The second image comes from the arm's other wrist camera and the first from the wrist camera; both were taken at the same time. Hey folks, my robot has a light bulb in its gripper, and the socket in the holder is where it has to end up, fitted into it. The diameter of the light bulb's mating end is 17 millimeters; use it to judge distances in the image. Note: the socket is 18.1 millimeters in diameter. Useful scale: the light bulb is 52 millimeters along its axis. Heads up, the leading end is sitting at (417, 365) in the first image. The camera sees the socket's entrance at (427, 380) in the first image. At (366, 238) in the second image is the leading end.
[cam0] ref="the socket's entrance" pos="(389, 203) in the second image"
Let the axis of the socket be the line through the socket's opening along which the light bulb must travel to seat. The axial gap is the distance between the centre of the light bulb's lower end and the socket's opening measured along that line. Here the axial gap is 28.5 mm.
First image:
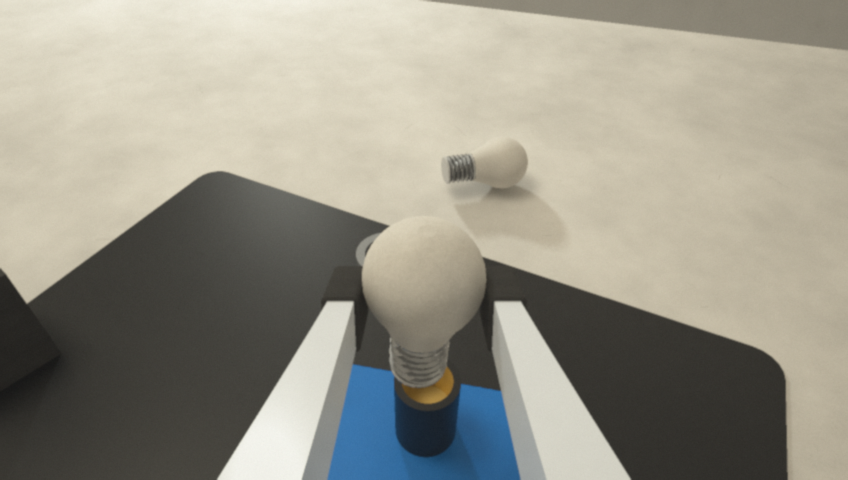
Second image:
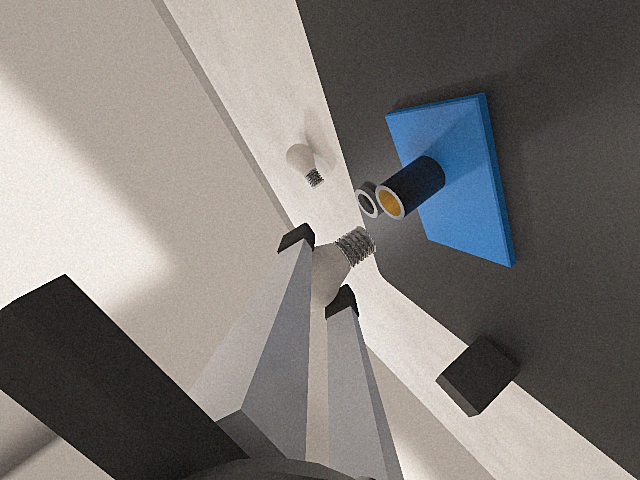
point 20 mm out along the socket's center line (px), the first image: (428, 345)
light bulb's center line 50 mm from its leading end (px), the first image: (426, 236)
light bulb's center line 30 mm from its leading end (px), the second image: (319, 271)
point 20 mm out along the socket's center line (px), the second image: (363, 222)
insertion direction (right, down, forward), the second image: [0.79, -0.57, 0.22]
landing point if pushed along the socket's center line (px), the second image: (406, 208)
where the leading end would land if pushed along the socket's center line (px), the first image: (416, 415)

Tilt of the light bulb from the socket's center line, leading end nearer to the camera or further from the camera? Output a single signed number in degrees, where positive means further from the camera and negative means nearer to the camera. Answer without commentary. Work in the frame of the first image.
-1

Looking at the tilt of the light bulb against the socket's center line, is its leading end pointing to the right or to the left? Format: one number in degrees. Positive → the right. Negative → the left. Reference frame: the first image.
-2

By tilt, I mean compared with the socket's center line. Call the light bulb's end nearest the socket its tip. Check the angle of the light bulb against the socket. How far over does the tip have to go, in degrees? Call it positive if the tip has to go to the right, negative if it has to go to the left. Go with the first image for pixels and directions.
+2°

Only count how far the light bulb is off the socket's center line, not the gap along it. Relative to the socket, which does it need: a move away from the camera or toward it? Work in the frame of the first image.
away

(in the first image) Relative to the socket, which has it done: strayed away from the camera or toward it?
toward
